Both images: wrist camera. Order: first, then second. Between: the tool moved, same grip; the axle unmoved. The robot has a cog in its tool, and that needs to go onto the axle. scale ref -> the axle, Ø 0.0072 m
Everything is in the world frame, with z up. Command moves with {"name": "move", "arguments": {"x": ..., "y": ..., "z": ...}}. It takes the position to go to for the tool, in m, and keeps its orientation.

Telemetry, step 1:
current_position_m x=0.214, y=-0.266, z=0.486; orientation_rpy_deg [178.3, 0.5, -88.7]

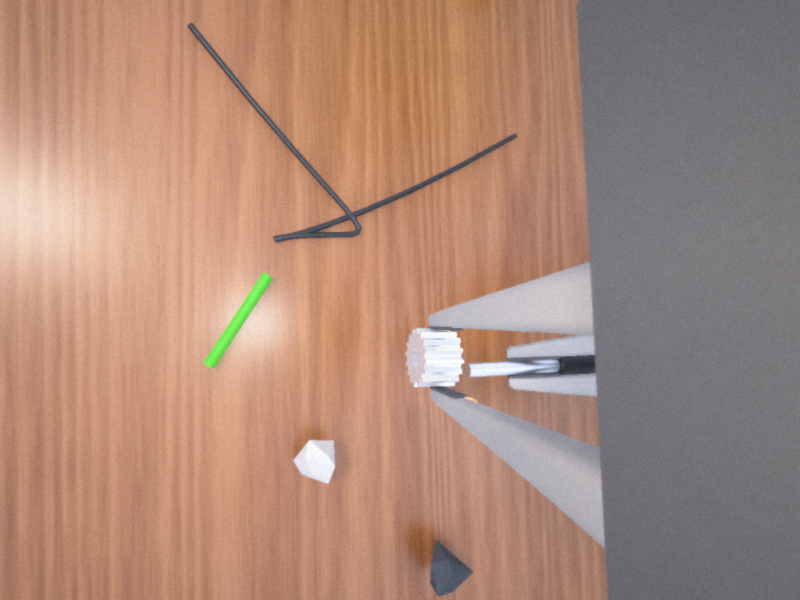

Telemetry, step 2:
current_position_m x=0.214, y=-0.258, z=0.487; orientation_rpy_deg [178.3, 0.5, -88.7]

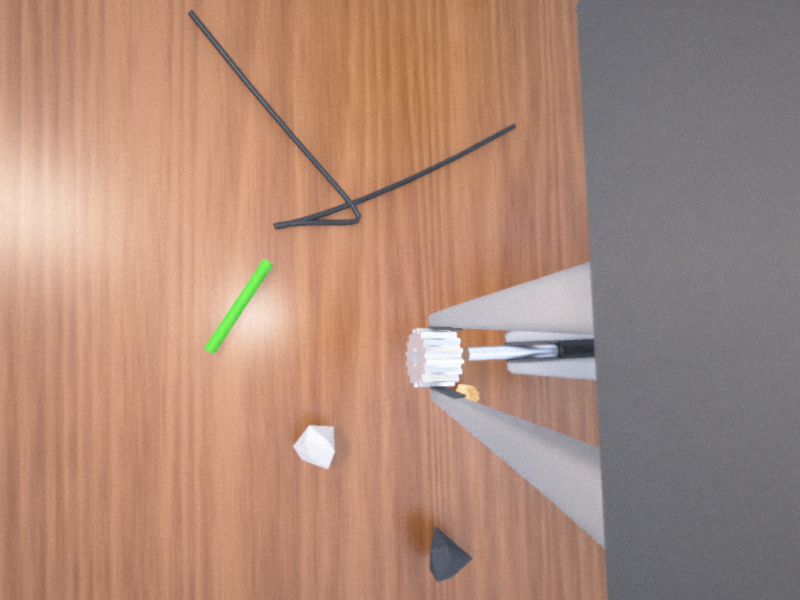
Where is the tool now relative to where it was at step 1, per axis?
x=0.000, y=0.008, z=0.001
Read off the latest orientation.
[178.3, 0.5, -88.7]
